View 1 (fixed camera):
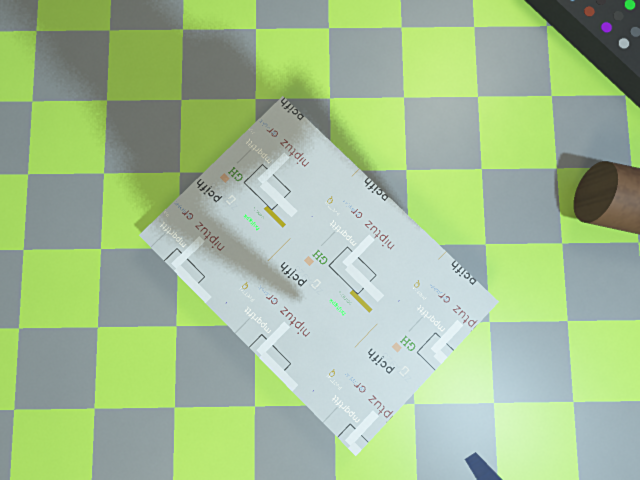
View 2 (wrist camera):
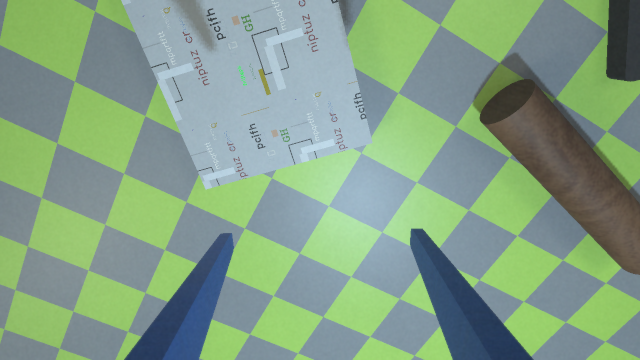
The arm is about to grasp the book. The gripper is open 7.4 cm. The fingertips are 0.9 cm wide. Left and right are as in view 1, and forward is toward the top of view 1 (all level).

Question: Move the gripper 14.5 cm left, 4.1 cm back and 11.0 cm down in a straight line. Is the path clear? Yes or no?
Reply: Yes
